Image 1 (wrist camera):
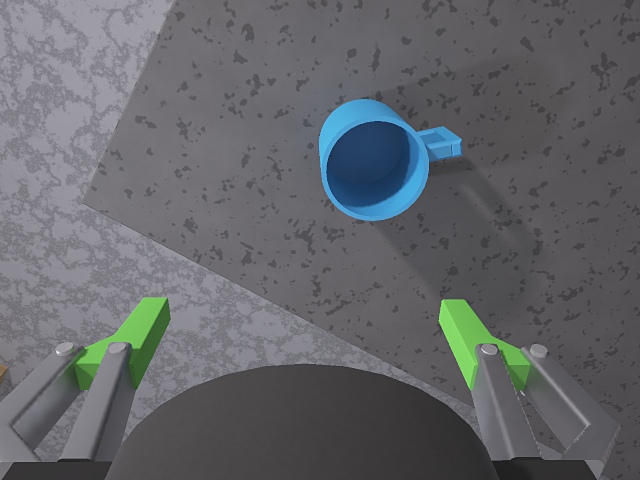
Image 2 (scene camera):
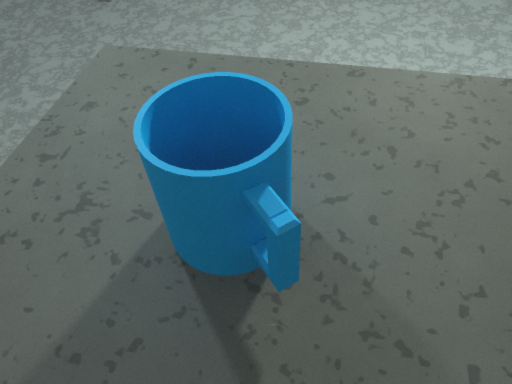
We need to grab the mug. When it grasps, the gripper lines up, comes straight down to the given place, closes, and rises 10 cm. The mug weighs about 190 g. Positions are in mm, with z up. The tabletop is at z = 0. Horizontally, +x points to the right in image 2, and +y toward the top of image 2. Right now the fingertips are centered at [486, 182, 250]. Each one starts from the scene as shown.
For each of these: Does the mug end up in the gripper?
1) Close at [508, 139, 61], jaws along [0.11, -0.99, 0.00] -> Yes
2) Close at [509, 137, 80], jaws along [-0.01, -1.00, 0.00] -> Yes
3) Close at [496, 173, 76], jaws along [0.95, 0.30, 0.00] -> No
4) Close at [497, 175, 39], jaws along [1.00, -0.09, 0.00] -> No
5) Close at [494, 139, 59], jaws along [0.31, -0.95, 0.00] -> Yes
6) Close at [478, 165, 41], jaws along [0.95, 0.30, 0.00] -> No
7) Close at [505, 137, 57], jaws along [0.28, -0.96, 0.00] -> Yes
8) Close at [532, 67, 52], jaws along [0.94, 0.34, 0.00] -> No
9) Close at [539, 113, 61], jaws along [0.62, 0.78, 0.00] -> Yes
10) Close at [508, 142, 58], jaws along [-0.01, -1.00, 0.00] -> Yes
